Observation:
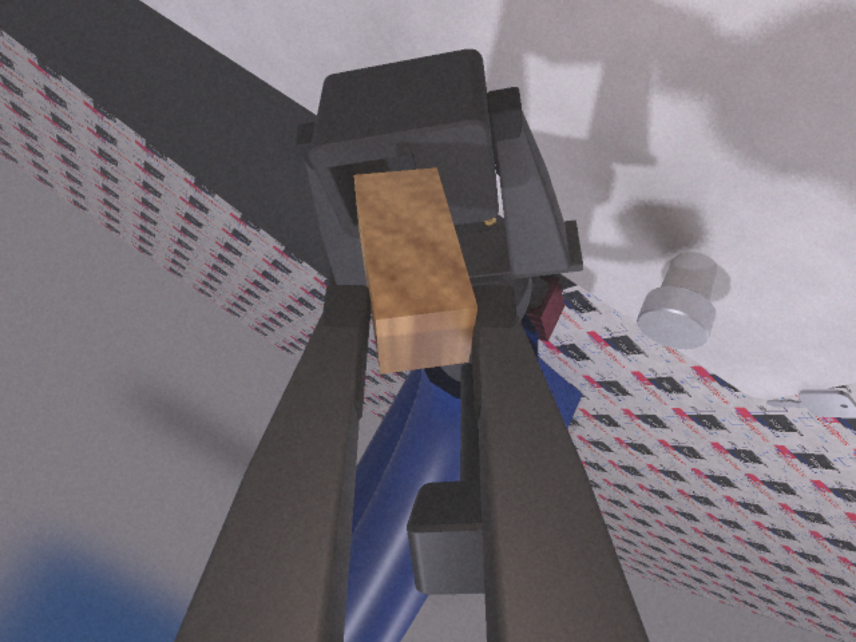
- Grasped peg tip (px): (396, 203)
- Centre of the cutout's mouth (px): (381, 193)
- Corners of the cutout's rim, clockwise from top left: (328, 168), (411, 155), (428, 216), (354, 226)
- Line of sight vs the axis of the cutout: 43 deg
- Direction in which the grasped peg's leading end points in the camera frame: [-0.18, -0.79, 0.58]
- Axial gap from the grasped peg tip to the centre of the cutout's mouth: 13.0 mm
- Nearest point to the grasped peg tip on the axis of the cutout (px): (378, 229)
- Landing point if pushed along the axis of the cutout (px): (398, 167)
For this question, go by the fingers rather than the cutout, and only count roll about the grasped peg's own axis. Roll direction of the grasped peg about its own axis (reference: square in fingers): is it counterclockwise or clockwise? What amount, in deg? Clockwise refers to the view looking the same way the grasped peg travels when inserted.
2 deg clockwise
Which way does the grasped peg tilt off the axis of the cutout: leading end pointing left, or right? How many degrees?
10 deg left
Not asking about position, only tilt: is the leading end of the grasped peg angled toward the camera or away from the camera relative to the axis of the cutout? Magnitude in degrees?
3 deg away
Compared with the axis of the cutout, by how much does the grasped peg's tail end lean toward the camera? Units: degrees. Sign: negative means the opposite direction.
3
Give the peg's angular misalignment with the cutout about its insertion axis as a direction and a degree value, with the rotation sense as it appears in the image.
clockwise 13 deg
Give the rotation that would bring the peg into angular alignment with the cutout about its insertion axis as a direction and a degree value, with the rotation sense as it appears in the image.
anticlockwise 13 deg
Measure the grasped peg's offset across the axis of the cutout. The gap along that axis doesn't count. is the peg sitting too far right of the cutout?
yes
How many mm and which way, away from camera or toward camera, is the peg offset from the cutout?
9.5 mm toward the camera.
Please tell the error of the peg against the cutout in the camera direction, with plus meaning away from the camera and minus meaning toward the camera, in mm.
-9.5 mm
